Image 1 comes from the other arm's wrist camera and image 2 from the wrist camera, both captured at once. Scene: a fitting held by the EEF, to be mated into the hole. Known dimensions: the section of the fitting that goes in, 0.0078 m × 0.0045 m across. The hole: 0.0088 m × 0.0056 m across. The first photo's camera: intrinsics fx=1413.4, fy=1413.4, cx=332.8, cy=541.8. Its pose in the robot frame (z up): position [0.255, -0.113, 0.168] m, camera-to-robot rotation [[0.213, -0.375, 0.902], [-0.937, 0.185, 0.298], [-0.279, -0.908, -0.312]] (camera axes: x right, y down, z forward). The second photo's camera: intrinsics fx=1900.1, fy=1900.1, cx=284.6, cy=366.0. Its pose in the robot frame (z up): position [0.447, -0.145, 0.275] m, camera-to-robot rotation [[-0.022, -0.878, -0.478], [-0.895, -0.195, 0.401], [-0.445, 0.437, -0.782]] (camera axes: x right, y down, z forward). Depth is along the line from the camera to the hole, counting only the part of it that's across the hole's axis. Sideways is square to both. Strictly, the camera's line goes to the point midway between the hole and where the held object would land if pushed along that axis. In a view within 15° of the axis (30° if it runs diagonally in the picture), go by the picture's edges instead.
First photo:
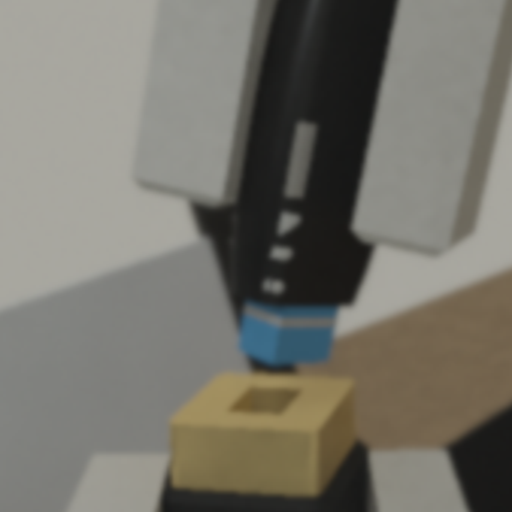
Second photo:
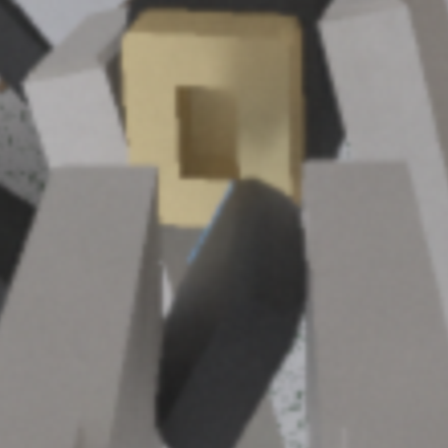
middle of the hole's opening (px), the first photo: (265, 400)
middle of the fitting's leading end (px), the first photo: (283, 356)
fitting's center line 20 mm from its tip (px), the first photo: (326, 137)
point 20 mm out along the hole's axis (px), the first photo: (258, 194)
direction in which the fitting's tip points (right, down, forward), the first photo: [-0.20, 0.93, 0.32]
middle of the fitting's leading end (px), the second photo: (234, 229)
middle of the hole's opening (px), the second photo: (207, 134)
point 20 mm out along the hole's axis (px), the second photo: (151, 227)
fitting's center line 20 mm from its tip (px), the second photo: (230, 312)
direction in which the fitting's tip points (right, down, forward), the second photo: [-0.01, -0.39, 0.92]
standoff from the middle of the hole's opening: 6.2 mm
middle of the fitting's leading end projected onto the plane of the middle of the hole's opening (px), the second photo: (249, 200)
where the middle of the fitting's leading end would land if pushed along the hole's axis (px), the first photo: (285, 420)
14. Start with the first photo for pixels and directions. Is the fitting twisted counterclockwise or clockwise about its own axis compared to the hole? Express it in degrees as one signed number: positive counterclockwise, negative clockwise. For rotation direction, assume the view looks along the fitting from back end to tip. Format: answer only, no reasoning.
-29
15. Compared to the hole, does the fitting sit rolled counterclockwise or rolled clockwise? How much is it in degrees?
clockwise, 29°
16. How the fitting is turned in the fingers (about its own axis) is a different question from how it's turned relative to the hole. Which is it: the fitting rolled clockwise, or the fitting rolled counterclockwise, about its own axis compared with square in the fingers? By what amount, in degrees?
clockwise, 29°
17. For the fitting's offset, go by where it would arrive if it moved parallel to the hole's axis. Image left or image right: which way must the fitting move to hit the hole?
Image left
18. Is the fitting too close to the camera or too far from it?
Too close
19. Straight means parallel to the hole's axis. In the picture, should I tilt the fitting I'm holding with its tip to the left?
No
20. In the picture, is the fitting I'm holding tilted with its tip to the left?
Yes
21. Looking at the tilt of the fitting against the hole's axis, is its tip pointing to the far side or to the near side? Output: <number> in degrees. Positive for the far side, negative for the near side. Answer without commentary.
-3
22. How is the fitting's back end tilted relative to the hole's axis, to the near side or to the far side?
far side
